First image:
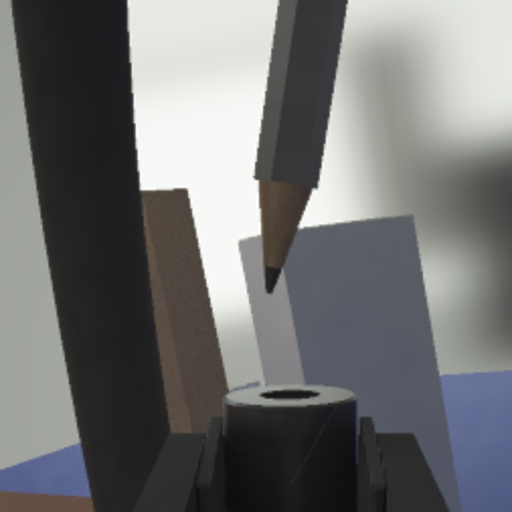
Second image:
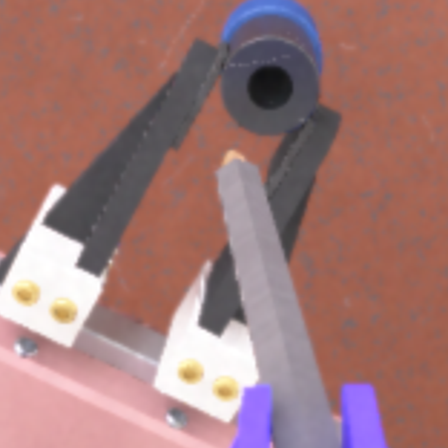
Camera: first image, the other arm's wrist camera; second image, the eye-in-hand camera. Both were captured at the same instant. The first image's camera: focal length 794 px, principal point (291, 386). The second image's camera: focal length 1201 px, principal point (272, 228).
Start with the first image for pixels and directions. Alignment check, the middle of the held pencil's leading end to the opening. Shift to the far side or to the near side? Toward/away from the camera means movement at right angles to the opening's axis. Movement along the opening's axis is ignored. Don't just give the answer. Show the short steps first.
Leading end at (269, 293), opening at (289, 394)
Gap along the axis ≈ 13.7 mm
Pushed straight in, it lands at (271, 408)
Its miss has a component of 13.3 px to the near side
Scale that way ≈ 1.35 px/mm
Offset = 13.3 / 1.35 = 9.9 mm
Answer: far side
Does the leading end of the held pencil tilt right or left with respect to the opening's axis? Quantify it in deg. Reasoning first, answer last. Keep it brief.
Leading end at (269, 293)
30 mm back along its center line: (309, 23)
If it were straight, that would be at (263, 24)
The difference has a component of 46.2 px right
At about 9.0 px/mm, that's 46.2 / 9.0 = 5.1 mm
Its back end leans asin(5.1 / 30) = 10° that way, so its leading end points left
Answer: 10° left
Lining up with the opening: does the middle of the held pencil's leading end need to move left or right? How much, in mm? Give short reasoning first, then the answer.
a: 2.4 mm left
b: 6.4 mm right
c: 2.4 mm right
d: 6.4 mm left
Leading end at (269, 293), opening at (289, 394)
Gap along the axis ≈ 13.7 mm
Pushed straight in, it lands at (271, 408)
Its miss has a component of 18.6 px left
Scale that way ≈ 7.9 px/mm
Offset = 18.6 / 7.9 = 2.4 mm
Answer: c
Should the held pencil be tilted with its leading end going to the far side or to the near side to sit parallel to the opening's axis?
near side
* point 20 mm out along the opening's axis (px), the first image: (287, 241)
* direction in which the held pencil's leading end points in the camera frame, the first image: [-0.16, 0.97, 0.20]
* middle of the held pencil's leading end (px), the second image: (230, 149)
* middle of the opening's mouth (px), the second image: (270, 87)
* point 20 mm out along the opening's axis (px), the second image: (269, 112)
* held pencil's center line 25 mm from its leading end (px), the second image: (246, 212)
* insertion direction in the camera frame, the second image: [0.00, -0.31, 0.95]
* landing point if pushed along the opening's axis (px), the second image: (232, 130)
